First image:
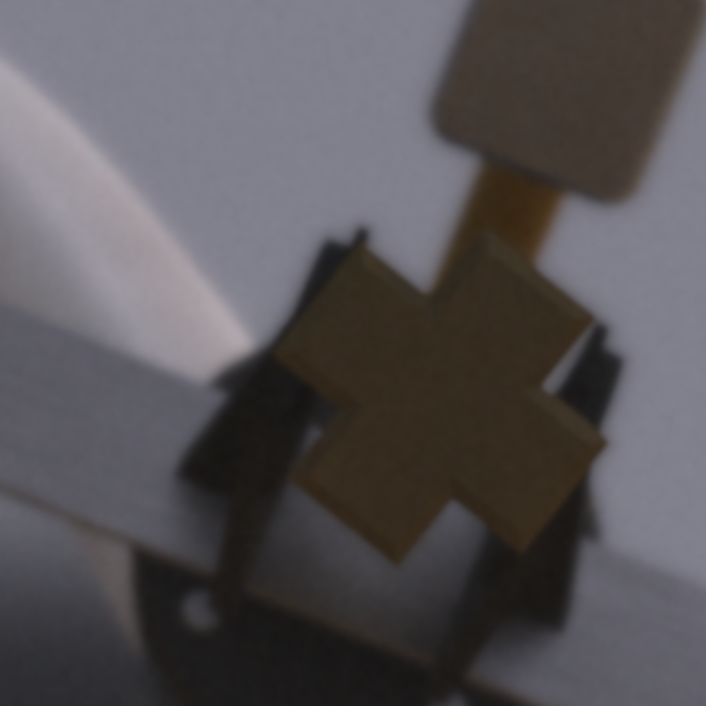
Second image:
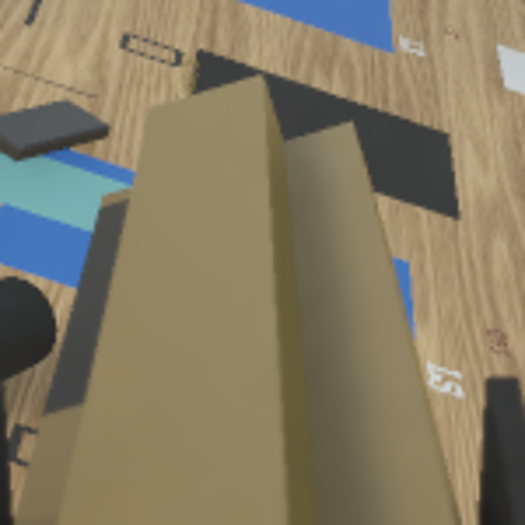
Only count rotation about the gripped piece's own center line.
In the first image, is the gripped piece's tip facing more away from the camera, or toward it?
Toward

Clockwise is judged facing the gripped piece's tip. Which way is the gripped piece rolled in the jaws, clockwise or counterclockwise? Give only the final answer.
Clockwise
